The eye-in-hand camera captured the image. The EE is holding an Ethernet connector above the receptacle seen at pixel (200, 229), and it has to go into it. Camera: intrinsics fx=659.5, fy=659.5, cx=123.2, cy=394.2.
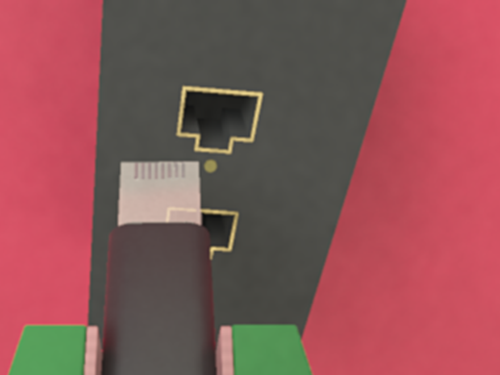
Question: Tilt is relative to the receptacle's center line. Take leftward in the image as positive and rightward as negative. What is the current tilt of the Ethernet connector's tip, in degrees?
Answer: -4°

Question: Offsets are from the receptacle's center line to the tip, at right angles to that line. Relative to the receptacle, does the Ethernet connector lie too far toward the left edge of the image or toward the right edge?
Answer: It lies too far toward the left edge.

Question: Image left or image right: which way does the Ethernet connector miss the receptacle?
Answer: Image left

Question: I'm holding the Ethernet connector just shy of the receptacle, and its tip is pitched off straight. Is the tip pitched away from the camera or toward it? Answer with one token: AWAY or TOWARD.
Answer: TOWARD

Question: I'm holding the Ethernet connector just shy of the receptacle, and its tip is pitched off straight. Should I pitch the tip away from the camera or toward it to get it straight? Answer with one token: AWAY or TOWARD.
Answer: AWAY

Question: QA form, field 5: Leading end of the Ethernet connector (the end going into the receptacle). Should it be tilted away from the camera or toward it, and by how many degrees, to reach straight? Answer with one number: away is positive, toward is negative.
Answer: 17°

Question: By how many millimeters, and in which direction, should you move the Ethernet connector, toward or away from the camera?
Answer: 15.5 mm away from the camera

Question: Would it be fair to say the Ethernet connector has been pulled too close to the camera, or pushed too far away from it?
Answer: pulled

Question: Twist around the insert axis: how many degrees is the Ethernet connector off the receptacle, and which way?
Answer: 6°, counterclockwise

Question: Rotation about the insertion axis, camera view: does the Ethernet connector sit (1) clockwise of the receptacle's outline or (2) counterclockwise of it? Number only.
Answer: 2
